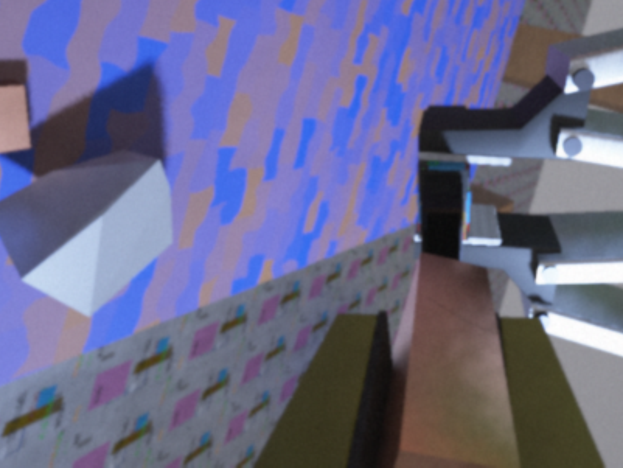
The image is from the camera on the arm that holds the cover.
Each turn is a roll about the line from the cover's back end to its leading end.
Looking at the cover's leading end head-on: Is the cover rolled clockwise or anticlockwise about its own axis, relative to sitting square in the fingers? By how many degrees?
14° anticlockwise
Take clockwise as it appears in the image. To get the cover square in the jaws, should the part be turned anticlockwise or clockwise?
anticlockwise
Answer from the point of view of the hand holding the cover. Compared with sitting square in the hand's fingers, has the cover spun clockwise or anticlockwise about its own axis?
clockwise
